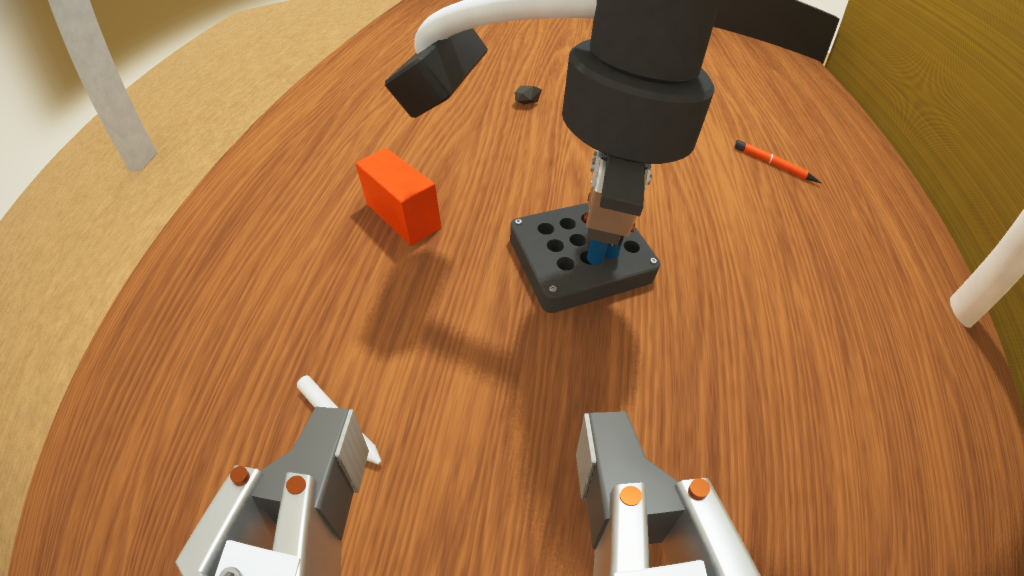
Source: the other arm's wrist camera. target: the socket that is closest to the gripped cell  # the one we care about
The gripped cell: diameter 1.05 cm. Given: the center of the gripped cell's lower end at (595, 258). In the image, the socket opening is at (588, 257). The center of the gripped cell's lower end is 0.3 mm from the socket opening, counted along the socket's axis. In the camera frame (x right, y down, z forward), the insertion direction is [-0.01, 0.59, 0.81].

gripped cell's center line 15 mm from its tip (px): (599, 242)
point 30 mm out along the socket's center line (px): (596, 222)
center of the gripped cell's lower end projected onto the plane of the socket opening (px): (595, 259)
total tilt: 2 degrees
